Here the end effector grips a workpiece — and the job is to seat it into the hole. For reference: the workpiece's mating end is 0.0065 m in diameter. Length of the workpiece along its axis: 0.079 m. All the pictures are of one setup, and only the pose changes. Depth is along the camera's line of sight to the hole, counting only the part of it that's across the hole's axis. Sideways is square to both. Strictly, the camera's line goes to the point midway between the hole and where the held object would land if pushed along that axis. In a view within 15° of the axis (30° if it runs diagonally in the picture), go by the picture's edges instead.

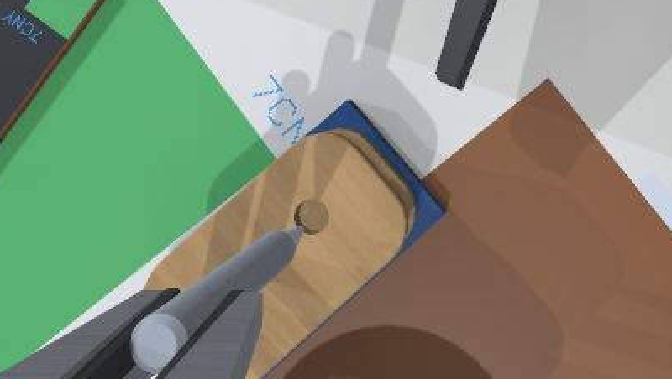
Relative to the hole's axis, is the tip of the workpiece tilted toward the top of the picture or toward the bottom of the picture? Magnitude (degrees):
up, 1 deg

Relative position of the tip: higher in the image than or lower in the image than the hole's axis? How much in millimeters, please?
lower, 1.3 mm

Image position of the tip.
(301, 229)

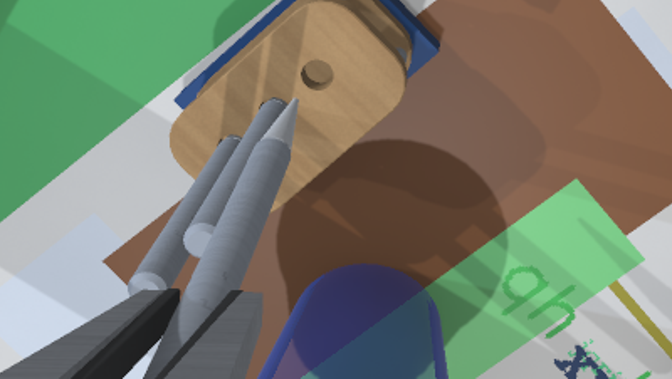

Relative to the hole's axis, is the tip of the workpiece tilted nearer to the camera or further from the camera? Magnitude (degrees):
nearer, 6 deg

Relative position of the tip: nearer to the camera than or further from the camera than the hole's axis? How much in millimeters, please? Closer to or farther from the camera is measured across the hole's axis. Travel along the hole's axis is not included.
nearer, 3.9 mm

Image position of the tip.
(295, 100)

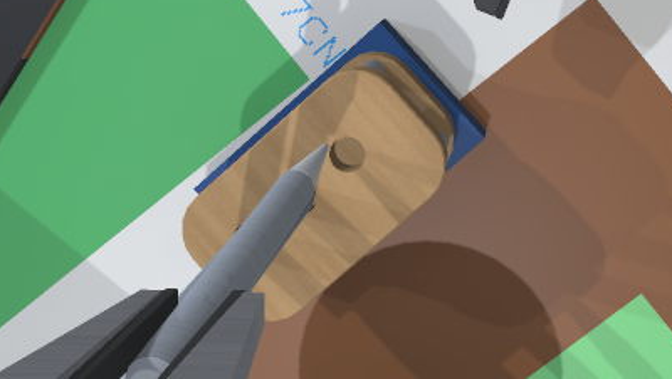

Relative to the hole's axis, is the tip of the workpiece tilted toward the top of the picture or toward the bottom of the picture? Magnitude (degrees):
up, 6 deg

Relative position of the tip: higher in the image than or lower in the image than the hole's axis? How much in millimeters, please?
higher, 2.8 mm

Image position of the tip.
(326, 145)

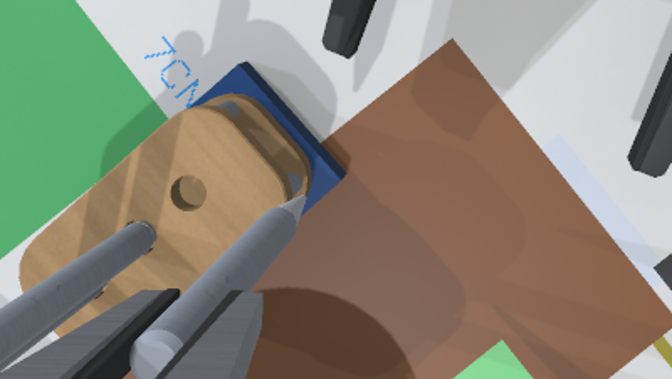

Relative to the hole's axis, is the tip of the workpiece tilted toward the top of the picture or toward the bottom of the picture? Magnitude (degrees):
0 deg

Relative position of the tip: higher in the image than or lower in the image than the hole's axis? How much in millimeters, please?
lower, 0.3 mm

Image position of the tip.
(303, 197)

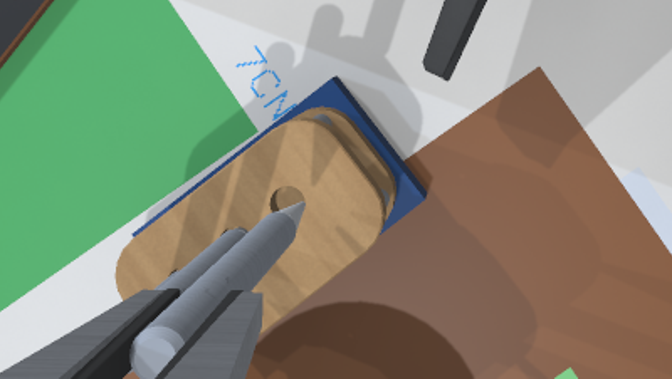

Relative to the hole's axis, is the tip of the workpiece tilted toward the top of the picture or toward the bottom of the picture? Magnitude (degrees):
0 deg

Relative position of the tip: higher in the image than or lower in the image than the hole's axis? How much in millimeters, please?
higher, 1.3 mm

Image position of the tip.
(302, 204)

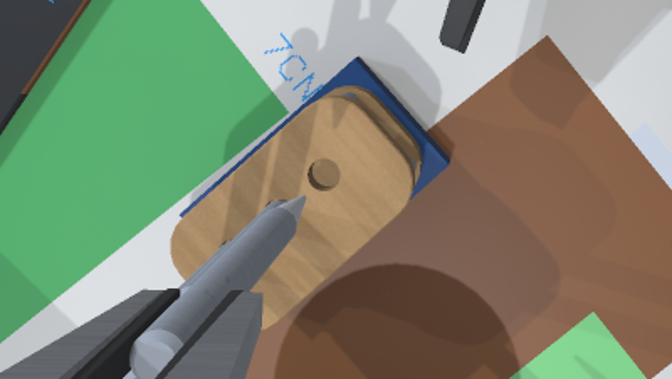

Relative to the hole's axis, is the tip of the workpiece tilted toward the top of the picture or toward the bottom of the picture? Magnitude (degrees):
0 deg

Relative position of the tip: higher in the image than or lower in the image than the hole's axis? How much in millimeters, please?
0.0 mm

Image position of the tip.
(303, 197)

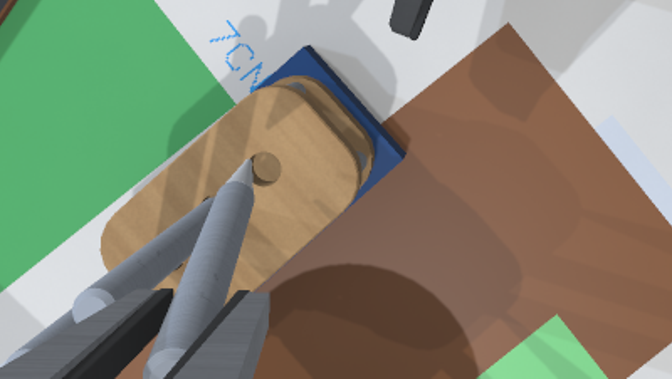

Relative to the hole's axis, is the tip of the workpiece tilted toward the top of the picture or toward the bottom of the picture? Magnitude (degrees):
up, 7 deg

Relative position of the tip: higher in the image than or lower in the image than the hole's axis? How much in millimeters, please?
higher, 3.9 mm

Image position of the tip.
(248, 161)

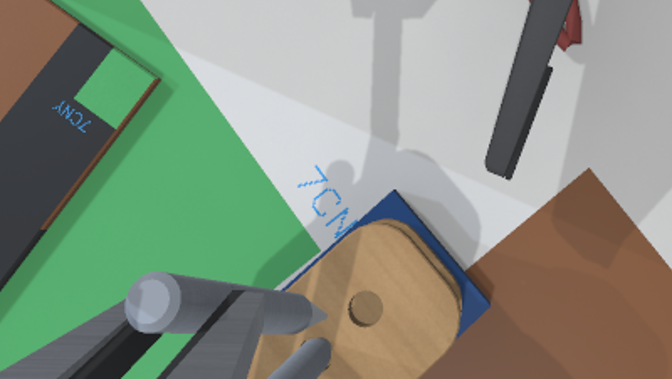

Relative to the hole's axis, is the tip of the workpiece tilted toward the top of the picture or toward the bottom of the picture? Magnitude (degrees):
down, 10 deg

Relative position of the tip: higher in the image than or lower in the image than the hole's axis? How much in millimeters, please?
higher, 0.8 mm

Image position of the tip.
(324, 316)
